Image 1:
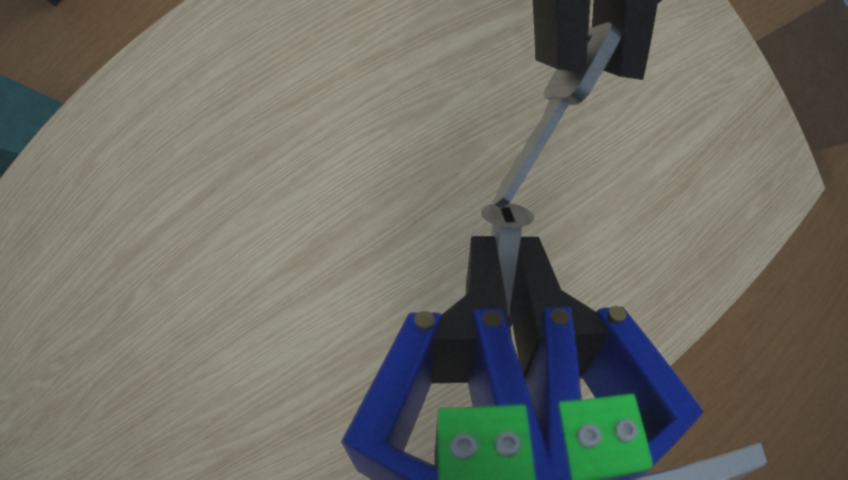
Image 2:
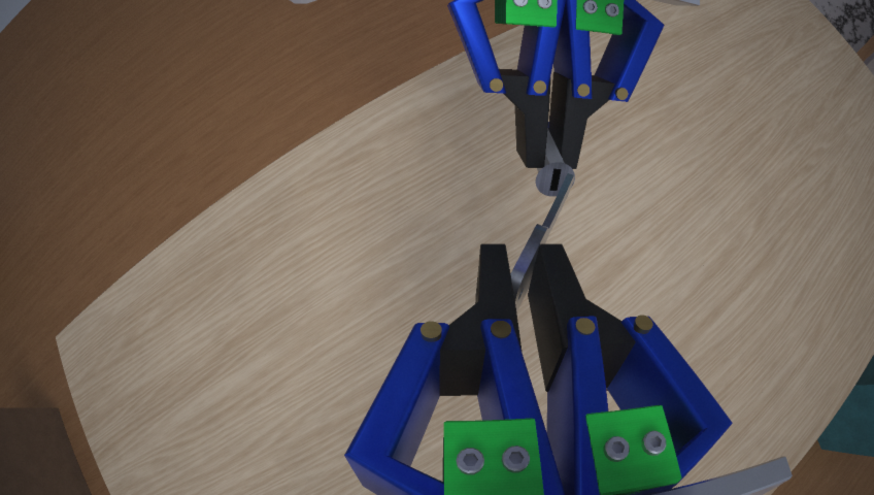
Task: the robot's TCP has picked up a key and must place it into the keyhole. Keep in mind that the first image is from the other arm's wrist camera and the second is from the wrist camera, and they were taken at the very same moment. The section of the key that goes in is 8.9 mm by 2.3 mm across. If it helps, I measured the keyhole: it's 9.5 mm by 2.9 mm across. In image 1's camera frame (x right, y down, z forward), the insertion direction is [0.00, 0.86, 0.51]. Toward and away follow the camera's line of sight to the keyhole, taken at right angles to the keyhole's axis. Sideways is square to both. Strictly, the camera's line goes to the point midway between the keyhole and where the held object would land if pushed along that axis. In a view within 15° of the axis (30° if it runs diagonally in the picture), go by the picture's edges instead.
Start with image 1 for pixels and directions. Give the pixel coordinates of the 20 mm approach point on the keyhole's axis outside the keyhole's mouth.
(514, 145)
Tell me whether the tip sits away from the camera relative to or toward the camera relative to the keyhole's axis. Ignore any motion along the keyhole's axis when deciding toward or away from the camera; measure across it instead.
Toward
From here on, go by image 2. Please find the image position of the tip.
(571, 177)
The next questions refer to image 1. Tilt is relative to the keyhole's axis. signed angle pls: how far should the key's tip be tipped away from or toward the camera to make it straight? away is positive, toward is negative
+19°
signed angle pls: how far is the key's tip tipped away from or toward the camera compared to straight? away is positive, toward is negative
-19°
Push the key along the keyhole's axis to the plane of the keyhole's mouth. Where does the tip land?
(495, 221)
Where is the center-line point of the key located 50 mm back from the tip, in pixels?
(590, 46)
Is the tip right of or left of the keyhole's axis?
Left
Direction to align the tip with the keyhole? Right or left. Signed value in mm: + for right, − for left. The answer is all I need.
3.1
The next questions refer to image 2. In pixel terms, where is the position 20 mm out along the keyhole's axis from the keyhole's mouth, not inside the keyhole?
(568, 213)
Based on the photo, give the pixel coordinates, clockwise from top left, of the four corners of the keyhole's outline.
(553, 168), (561, 168), (557, 190), (549, 190)
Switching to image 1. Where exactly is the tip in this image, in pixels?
(496, 205)
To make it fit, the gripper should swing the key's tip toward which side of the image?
Right
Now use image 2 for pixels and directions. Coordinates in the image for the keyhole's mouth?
(555, 179)
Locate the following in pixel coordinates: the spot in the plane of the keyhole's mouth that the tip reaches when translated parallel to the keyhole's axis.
(567, 170)
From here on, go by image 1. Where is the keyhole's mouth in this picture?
(507, 214)
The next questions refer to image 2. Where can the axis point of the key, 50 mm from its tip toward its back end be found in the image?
(516, 289)
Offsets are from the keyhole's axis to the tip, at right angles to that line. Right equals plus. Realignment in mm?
-5.5 mm
